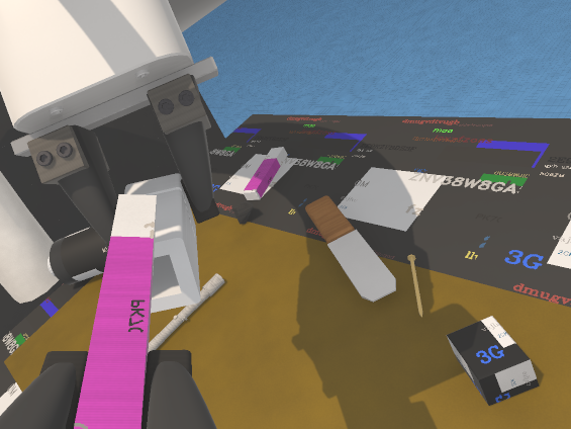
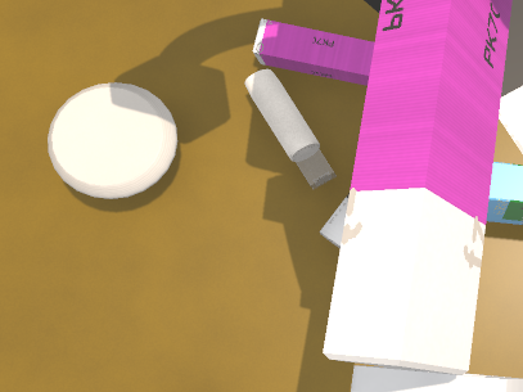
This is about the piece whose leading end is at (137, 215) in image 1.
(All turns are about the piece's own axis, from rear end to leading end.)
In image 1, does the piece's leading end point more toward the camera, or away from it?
Away
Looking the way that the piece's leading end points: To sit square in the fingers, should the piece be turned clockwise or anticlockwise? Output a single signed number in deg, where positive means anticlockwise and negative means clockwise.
+3
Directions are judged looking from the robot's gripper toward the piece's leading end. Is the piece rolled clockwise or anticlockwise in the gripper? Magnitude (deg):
3° clockwise
